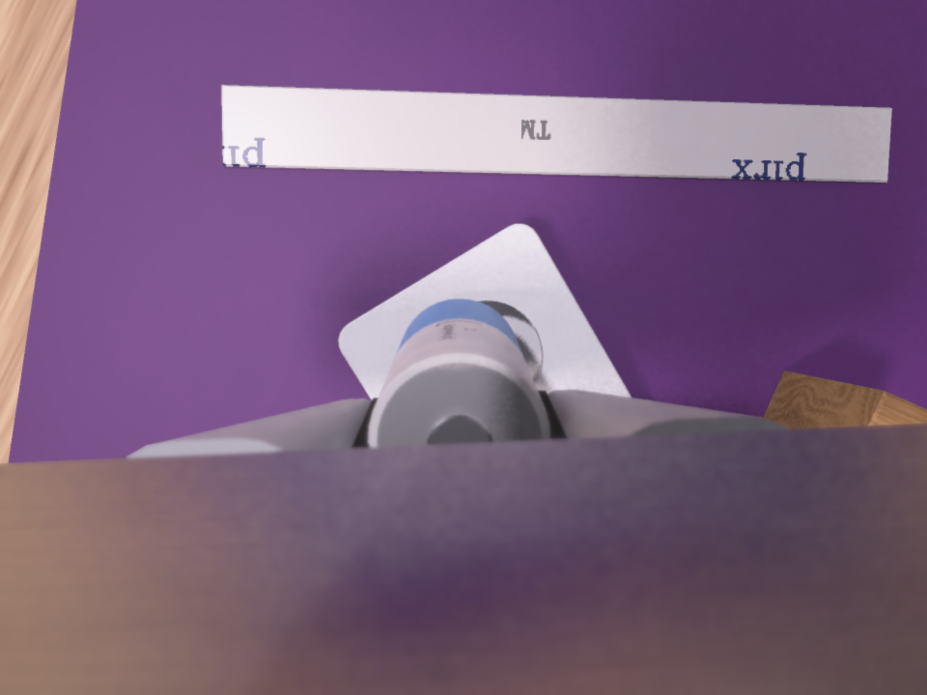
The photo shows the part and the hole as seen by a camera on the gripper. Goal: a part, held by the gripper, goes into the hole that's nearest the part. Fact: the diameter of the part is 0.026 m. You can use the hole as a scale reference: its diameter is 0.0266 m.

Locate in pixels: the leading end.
x=459, y=357
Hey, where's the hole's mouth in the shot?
x=486, y=357
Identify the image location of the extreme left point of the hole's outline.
x=429, y=358
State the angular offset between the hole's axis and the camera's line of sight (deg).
8.8 degrees
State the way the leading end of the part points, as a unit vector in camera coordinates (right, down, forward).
[0.00, -0.23, 0.97]
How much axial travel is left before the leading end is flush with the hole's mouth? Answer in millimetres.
Unclear when looking along the axis: roughly 2 to 17 mm. A look from the side would settle it.
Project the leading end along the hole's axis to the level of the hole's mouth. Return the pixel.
x=456, y=353
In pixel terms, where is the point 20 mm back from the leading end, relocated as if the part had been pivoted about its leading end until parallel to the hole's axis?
x=467, y=367
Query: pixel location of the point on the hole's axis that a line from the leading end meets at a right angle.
x=491, y=361
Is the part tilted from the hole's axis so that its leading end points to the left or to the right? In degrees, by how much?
Right, 4.3 degrees
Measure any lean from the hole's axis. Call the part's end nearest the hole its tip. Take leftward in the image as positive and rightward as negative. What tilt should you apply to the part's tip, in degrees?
4.3°
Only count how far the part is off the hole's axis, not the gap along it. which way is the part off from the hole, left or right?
left
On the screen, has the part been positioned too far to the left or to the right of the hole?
It has been positioned too far to the left.
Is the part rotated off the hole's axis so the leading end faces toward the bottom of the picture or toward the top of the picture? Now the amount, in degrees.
Up, 8.5 degrees
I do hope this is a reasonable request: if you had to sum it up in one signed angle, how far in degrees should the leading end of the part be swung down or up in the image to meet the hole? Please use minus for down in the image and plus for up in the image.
-8.5°
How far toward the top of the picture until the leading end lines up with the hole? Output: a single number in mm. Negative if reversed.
-1.0
